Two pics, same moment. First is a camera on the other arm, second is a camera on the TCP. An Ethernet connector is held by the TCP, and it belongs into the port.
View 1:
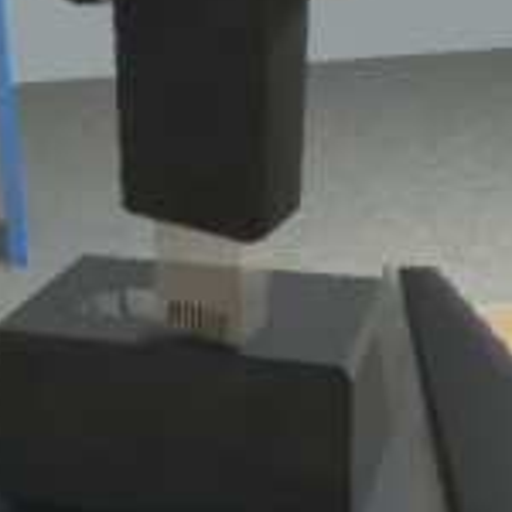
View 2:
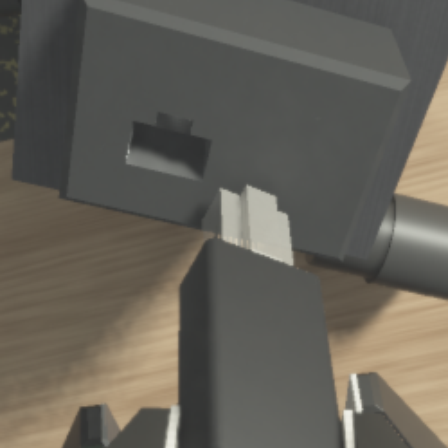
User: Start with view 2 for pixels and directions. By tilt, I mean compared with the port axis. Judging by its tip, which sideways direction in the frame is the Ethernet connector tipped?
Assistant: Left
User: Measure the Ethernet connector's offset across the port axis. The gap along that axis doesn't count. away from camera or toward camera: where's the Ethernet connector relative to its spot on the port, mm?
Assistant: away from camera, 8.6 mm
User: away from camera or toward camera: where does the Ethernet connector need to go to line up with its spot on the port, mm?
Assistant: toward camera, 8.6 mm
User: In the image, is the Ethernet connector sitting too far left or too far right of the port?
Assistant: Right
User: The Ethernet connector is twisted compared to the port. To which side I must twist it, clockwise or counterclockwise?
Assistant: Counterclockwise
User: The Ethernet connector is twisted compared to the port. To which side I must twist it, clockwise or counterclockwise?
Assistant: Counterclockwise
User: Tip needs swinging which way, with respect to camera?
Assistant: Away from the camera.
